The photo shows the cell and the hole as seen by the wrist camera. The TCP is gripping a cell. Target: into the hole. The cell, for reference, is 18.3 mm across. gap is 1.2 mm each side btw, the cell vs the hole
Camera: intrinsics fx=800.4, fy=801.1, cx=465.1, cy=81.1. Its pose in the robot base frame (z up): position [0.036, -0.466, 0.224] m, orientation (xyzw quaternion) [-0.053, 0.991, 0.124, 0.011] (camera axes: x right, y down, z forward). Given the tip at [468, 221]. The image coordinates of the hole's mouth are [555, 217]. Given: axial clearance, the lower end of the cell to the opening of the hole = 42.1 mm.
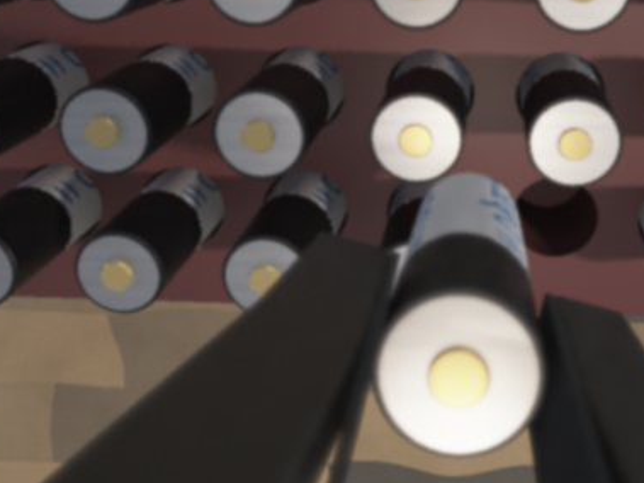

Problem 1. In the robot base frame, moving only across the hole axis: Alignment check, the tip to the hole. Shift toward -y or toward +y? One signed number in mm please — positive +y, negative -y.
15
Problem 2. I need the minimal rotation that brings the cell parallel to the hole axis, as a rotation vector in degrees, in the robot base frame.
[-10, 0, 0]
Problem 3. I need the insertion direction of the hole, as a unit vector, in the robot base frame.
[0.00, 0.00, -1.00]
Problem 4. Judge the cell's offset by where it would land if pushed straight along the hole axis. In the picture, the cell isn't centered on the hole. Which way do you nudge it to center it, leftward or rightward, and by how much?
Rightward, 18 mm
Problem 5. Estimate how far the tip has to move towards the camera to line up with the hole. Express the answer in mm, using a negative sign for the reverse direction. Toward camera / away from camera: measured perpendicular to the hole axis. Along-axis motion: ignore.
-19
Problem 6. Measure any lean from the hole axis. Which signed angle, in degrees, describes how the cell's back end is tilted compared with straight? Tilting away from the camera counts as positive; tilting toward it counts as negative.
-10.2°
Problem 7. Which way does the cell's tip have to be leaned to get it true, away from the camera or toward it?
Toward
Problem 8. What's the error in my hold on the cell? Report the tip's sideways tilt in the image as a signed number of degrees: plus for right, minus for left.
-1.7°
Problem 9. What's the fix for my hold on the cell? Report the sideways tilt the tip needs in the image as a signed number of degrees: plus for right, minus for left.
1.7°
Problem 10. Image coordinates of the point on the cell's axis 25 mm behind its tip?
[466, 261]
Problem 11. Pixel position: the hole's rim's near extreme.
[552, 177]
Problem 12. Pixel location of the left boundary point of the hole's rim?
[512, 220]
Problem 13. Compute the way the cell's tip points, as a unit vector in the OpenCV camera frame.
[0.02, -0.07, 1.00]
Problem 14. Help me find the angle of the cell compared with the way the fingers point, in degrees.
2.8
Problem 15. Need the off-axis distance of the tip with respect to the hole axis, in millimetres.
26
